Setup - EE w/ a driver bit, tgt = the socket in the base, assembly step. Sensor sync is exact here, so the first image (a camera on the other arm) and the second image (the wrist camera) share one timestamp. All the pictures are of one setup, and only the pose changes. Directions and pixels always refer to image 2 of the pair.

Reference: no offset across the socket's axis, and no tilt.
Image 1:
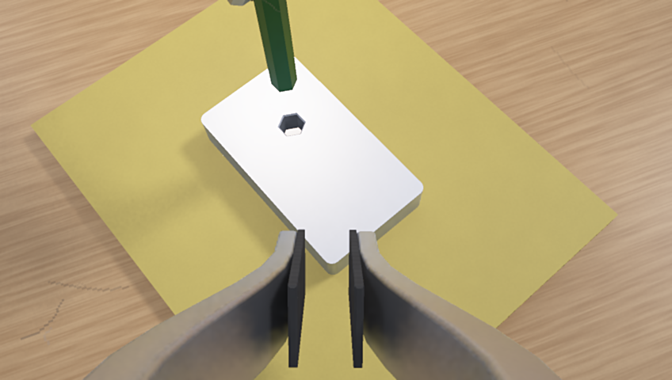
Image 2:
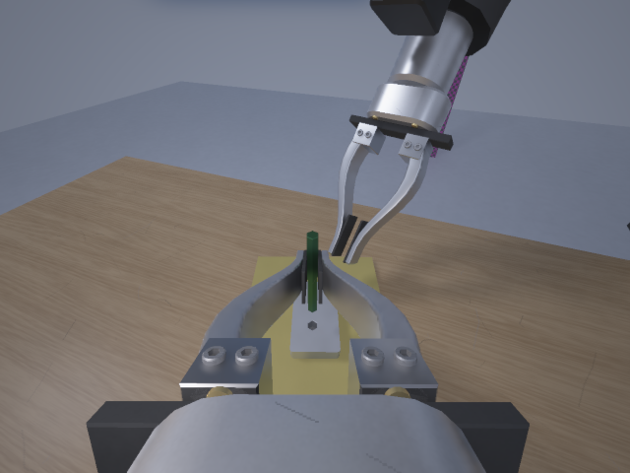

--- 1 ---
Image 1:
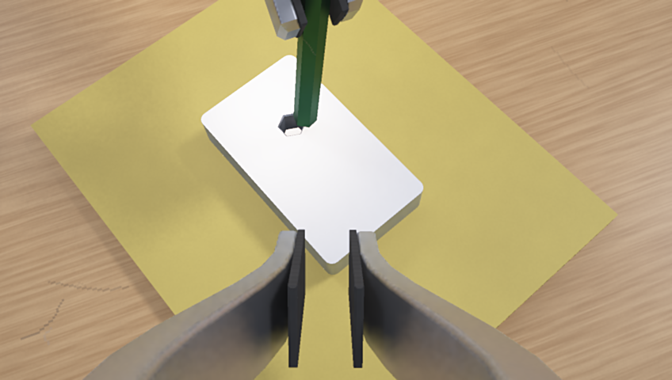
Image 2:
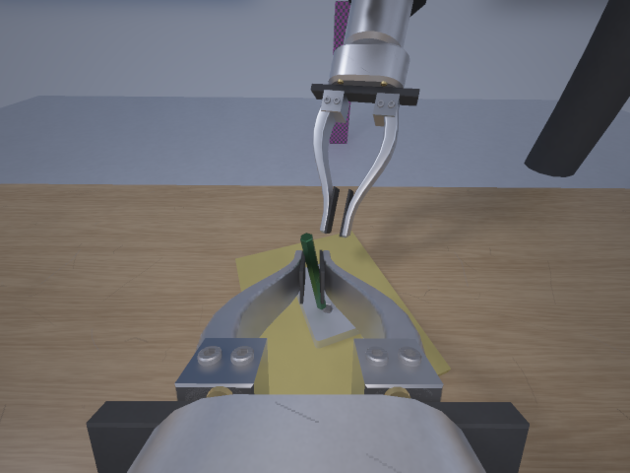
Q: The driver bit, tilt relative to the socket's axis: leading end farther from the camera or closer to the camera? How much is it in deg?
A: farther, 3 deg

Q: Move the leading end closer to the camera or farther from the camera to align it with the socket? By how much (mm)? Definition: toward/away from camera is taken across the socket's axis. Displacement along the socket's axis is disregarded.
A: closer, 0.6 mm

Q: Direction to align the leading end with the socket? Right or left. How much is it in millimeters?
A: right, 4.5 mm

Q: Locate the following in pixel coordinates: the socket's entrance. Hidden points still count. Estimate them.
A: [327, 308]

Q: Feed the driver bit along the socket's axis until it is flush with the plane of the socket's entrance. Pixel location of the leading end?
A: [321, 307]

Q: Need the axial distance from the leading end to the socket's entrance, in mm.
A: 2.3 mm

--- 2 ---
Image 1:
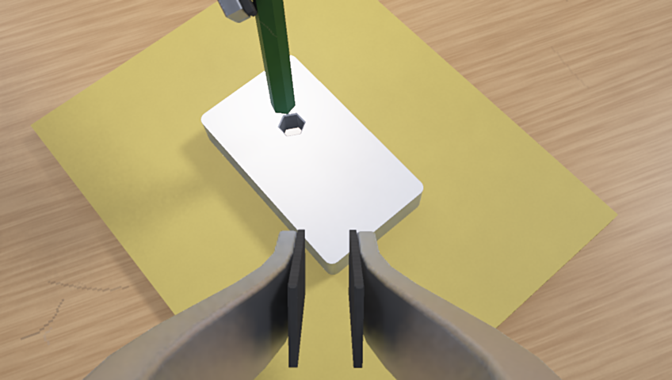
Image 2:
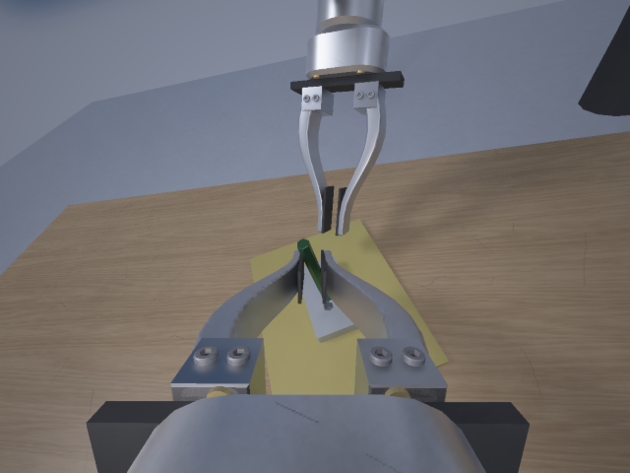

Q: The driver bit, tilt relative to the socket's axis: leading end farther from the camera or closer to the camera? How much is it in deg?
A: farther, 3 deg

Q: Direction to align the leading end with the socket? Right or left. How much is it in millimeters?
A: left, 1.7 mm

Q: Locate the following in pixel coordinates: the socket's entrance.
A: [328, 305]

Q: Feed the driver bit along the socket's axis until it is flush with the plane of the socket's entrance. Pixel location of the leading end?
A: [330, 305]

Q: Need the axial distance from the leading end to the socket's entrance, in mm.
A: 13.6 mm

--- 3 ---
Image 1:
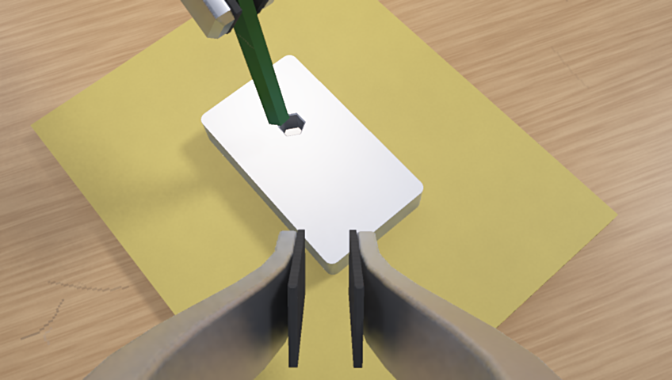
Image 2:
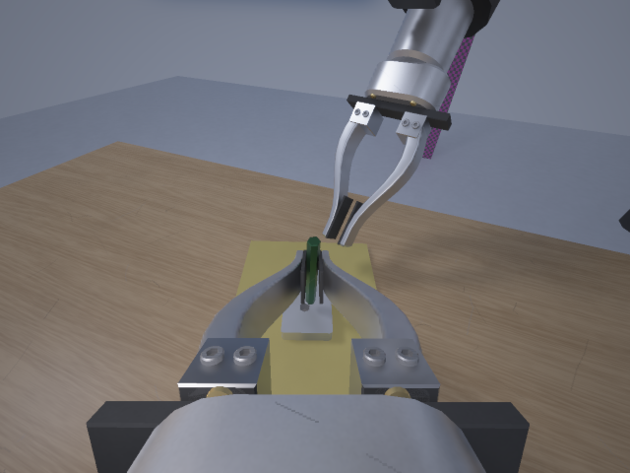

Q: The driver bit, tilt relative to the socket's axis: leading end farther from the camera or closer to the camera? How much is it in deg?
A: farther, 9 deg

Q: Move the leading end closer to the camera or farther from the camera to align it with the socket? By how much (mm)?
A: farther, 0.1 mm

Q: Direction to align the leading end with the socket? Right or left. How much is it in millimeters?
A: left, 4.4 mm

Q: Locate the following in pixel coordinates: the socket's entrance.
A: [304, 306]

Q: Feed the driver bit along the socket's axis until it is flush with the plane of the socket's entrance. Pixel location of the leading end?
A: [310, 307]

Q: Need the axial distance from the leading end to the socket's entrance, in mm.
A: 9.4 mm

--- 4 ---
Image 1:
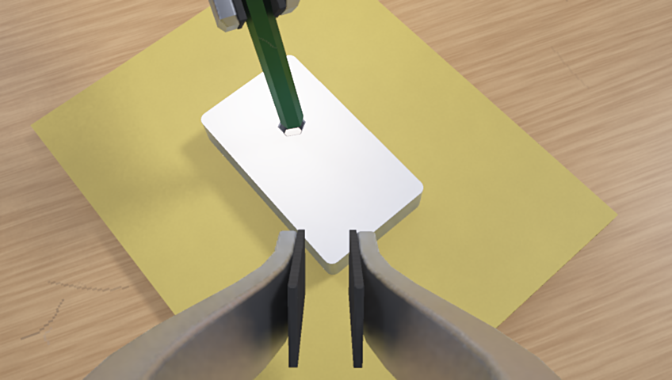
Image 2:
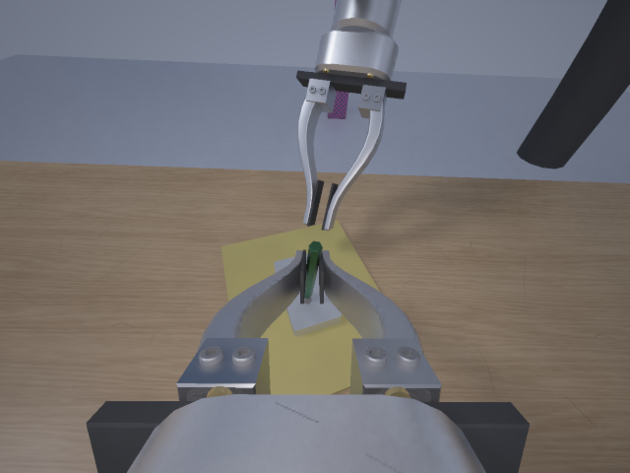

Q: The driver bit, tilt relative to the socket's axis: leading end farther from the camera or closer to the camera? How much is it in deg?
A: farther, 10 deg

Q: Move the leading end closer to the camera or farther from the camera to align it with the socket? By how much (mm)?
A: closer, 1.6 mm

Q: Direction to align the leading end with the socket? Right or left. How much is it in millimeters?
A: right, 0.2 mm

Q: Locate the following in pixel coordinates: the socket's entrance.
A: [307, 299]

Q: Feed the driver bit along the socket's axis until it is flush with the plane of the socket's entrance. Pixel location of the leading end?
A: [307, 297]

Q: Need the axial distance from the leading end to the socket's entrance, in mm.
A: 4.9 mm

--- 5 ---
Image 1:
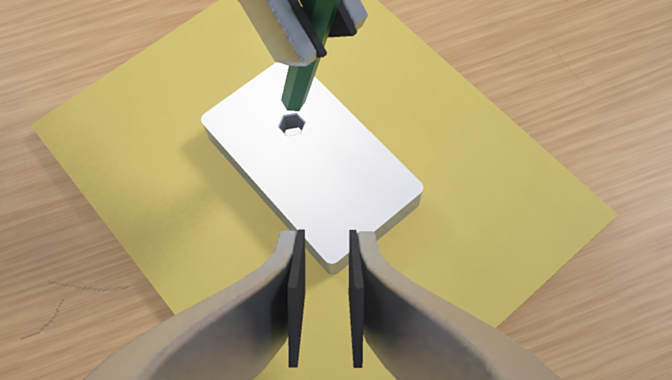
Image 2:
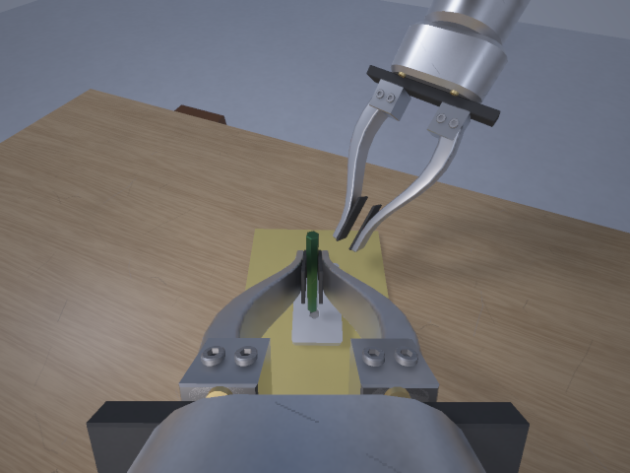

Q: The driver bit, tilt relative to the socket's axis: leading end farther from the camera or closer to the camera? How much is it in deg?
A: closer, 15 deg

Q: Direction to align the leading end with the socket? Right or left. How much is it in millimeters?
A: right, 1.9 mm

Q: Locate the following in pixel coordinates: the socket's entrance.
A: [314, 313]

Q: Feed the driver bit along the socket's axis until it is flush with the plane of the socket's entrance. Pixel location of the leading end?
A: [312, 313]

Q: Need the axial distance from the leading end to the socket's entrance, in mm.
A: 12.4 mm
